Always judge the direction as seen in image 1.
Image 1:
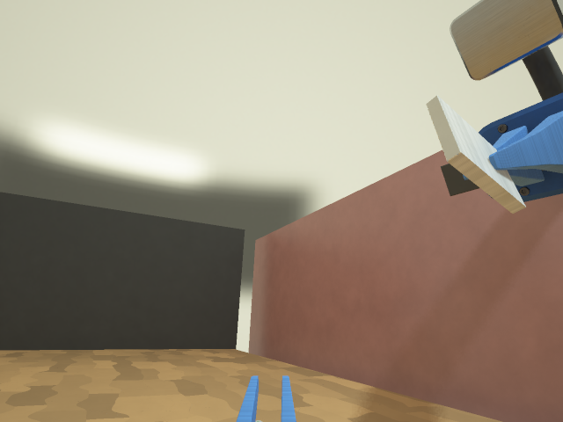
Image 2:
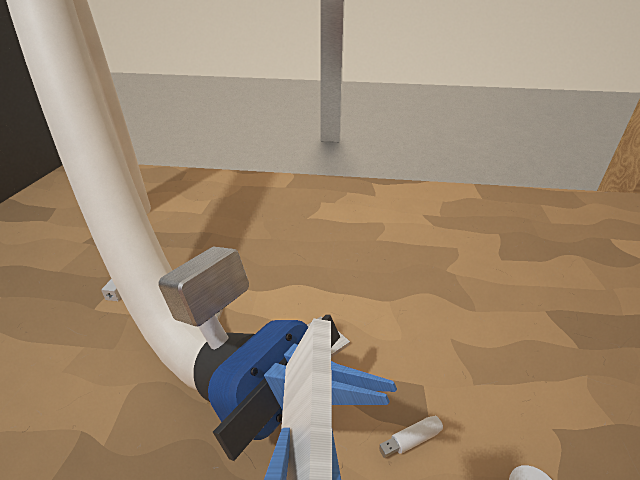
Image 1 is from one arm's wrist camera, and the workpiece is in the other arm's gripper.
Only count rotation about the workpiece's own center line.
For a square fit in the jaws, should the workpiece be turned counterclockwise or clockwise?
clockwise
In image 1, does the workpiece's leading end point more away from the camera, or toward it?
toward
